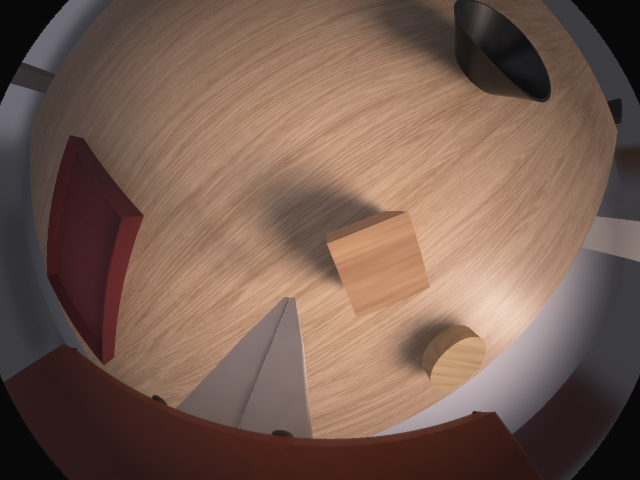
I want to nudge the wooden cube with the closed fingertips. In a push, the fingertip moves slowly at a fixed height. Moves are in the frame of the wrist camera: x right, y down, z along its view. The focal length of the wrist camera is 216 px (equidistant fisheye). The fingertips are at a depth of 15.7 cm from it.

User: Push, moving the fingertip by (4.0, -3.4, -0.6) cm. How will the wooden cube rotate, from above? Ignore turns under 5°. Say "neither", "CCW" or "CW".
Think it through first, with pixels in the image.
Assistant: The push goes from (289, 300) to (343, 256).
In the image, it goes mostly right.
The center of mass is at (373, 258).
The push's line passes above the center of mass.
Pushing right, above the center of mass, turns it clockwise.
Answer: CW

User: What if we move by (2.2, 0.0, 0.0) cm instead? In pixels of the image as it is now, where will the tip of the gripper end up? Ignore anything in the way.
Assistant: (319, 300)

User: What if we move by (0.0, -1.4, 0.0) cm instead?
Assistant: (289, 283)

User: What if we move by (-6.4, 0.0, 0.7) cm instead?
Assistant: (217, 293)

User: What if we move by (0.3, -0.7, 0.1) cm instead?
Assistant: (293, 291)
